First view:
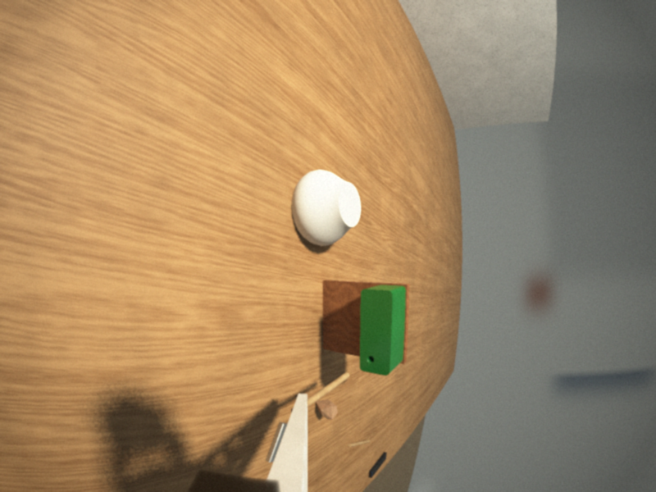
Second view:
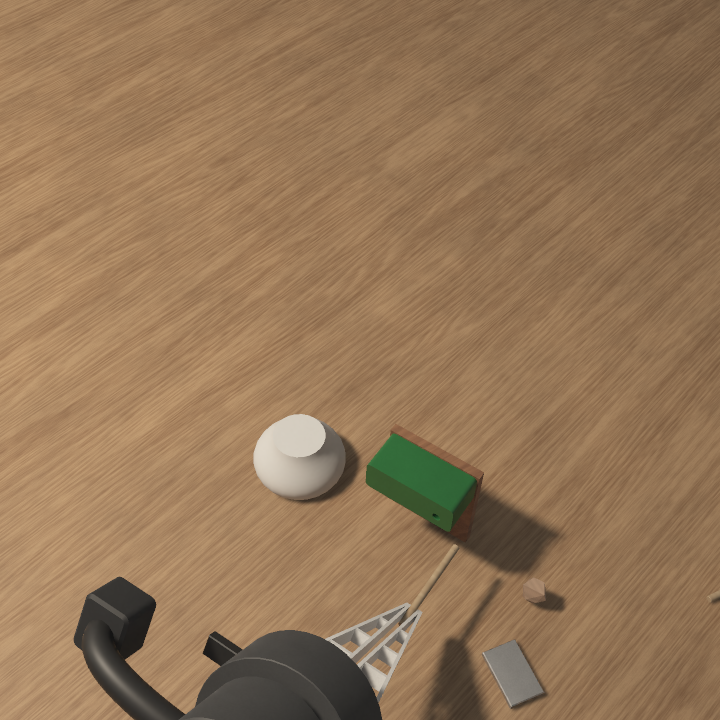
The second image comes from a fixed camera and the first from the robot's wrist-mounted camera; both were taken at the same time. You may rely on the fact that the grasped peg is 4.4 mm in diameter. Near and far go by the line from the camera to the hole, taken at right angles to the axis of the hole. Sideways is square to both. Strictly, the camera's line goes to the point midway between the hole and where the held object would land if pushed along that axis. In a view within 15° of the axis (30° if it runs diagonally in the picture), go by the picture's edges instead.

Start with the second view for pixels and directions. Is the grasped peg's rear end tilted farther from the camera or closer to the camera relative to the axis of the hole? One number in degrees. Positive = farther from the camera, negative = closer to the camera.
-1
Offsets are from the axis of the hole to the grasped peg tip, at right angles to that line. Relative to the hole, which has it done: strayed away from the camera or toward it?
away
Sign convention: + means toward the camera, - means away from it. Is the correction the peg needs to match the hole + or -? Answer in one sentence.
The correction is +.
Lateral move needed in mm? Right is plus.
-19.4 mm
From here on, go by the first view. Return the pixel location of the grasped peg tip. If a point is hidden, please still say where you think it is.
(347, 374)
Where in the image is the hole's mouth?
(370, 359)
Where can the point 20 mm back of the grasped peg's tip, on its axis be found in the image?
(332, 385)
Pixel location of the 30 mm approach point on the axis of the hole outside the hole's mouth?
(348, 375)
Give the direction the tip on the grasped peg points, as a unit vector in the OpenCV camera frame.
[0.54, 0.02, 0.84]
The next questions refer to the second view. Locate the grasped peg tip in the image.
(456, 546)
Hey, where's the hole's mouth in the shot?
(436, 517)
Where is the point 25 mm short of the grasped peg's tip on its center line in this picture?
(434, 578)
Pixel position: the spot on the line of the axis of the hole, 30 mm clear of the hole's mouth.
(408, 555)
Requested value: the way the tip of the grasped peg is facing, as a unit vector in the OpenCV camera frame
[0.55, -0.62, 0.56]
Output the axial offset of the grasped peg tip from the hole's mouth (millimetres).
0.2
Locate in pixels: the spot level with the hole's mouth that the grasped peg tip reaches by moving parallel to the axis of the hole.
(456, 546)
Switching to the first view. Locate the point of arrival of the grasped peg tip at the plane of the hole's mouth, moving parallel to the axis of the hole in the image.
(347, 374)
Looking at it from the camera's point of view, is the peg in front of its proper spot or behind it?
behind
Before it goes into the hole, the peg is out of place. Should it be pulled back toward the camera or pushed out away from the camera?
Pulled back
